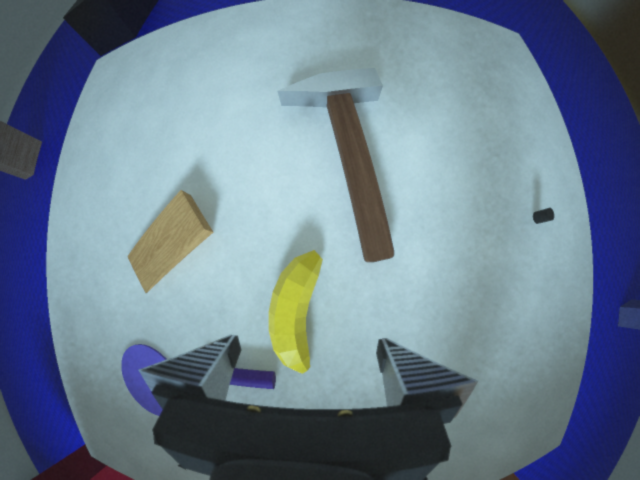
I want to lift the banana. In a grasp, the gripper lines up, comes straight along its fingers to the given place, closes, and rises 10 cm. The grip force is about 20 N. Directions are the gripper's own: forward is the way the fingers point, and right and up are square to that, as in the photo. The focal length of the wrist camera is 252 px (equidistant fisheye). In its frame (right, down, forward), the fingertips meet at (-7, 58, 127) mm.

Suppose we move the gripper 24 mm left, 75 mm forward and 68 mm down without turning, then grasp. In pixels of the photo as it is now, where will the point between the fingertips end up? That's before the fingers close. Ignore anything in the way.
(288, 343)

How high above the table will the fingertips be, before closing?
8 mm

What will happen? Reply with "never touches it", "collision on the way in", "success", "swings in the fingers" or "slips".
success

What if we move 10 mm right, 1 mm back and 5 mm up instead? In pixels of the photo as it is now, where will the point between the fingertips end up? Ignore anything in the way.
(326, 341)

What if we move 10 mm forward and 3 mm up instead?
(308, 331)

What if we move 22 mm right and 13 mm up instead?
(349, 329)

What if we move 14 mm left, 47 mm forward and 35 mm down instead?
(293, 337)

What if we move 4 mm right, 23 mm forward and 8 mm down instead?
(315, 332)

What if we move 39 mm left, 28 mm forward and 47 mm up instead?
(240, 247)

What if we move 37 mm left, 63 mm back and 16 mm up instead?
(190, 422)

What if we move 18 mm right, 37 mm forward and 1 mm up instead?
(337, 307)
